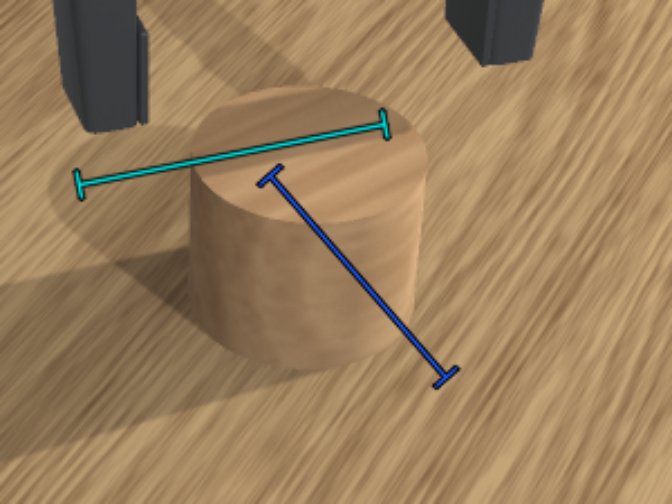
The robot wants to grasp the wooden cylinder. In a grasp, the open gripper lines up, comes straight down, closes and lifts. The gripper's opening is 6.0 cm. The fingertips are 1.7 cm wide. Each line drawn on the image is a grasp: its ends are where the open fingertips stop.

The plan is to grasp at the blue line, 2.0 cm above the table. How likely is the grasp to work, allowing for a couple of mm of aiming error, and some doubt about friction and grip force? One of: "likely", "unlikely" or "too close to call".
unlikely
